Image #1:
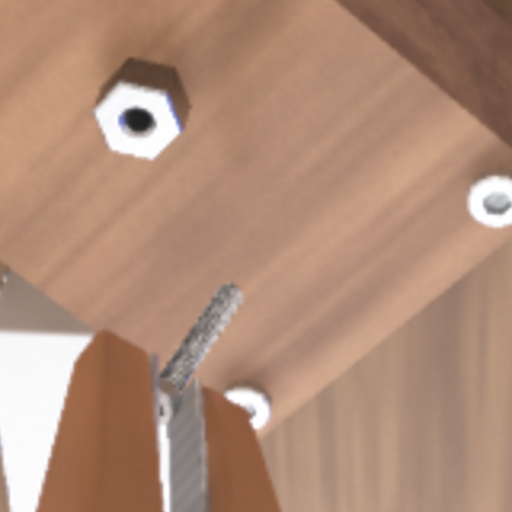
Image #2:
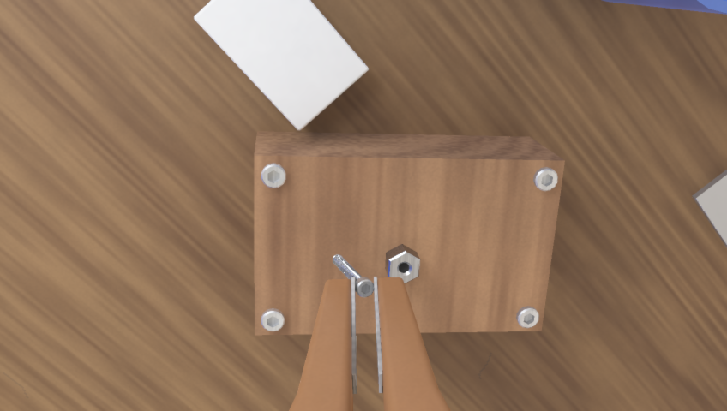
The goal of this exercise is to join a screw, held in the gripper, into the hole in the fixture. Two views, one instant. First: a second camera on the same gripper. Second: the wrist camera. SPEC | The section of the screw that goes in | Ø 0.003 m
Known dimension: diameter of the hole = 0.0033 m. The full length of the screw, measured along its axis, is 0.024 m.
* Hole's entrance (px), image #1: (137, 123)
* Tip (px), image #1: (231, 293)
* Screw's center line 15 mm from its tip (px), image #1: (184, 361)
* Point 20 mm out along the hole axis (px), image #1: (104, 219)
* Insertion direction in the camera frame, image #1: [0.16, -0.54, 0.83]
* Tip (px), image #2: (337, 259)
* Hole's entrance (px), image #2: (404, 268)
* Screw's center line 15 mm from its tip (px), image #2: (354, 276)
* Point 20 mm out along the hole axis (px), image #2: (416, 298)
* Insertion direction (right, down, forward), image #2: [-0.11, -0.32, 0.94]
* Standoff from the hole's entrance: 7.1 mm
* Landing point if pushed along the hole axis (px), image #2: (335, 249)
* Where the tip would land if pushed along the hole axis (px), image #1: (238, 258)
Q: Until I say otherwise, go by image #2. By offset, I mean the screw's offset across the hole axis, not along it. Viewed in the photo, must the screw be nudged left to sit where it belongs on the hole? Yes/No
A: No
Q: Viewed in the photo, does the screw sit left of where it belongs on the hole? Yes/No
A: Yes
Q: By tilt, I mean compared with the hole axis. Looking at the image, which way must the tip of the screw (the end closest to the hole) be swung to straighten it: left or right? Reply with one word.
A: right
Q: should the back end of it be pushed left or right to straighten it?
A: left
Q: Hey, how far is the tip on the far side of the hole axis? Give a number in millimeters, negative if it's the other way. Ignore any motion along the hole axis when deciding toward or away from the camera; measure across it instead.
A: -12.3
